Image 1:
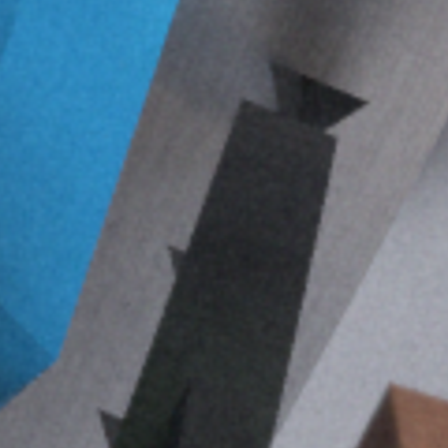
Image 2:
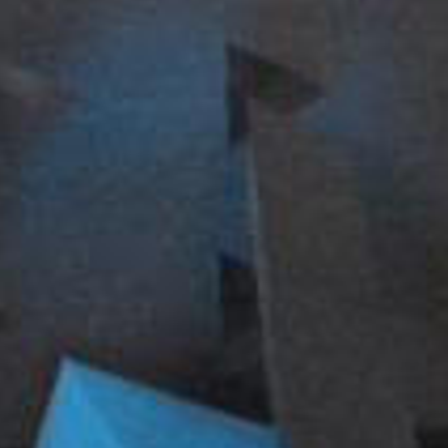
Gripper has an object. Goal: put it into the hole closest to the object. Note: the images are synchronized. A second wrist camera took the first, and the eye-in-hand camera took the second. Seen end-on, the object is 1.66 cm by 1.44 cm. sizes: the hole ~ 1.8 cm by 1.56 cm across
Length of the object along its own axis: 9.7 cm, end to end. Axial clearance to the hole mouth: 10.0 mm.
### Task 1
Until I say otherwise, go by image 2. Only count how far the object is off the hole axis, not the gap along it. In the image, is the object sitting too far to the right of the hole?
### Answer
Yes
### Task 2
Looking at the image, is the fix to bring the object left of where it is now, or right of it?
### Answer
The fix is to bring it left.
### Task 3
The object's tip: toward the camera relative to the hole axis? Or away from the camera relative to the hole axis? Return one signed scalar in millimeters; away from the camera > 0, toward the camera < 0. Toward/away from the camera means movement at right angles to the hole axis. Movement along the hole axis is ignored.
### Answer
3.1
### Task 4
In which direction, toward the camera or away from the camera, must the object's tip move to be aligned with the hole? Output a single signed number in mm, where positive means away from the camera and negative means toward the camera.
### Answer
-3.1
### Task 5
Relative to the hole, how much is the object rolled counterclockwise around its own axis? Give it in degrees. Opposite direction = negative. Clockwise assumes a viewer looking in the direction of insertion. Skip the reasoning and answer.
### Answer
0
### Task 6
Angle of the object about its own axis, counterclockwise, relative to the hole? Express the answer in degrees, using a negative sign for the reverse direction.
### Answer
0
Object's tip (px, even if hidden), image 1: (280, 138)
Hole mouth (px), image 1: (308, 107)
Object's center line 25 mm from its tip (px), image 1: (256, 220)
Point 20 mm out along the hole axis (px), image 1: (293, 166)
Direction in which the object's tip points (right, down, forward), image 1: [0.18, -0.38, 0.91]
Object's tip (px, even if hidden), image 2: (280, 142)
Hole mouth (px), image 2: (261, 93)
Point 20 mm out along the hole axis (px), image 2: (270, 159)
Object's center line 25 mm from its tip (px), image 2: (294, 235)
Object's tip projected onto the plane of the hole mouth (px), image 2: (275, 110)
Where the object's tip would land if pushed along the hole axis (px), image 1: (288, 110)
